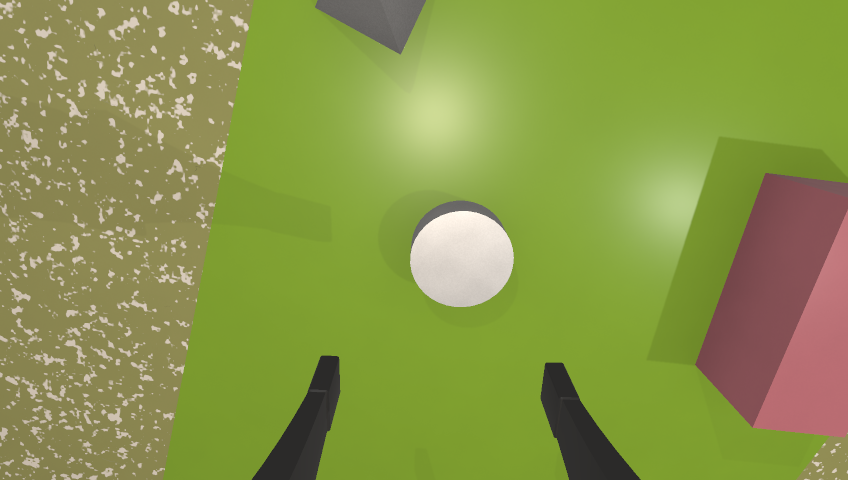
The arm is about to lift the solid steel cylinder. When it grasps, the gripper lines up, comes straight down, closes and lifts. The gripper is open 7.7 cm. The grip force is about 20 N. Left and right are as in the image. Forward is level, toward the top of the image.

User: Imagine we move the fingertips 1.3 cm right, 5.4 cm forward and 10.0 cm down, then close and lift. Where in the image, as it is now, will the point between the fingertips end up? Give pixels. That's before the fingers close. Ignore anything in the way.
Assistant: (461, 180)

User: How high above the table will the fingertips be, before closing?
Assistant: 1.1 cm

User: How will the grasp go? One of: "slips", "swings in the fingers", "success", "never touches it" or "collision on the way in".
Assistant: never touches it

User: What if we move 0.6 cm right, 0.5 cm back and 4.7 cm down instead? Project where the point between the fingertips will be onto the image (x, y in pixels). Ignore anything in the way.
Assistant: (451, 326)

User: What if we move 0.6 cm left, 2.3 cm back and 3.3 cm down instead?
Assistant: (425, 377)

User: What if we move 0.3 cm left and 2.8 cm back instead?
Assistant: (433, 436)
